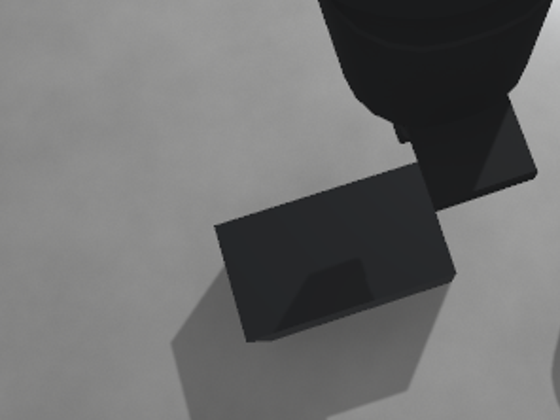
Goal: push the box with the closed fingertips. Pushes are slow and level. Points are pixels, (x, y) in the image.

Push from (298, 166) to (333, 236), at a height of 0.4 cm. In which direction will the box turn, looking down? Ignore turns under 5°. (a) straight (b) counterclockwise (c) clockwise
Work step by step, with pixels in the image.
In the image, it goes mostly down.
The center of mass is at (340, 255). Projected to the push's height, it's at (344, 260).
The push's line passes through the center of mass.
Pushing down, through the center of mass, slides it with almost no turn.
Answer: a
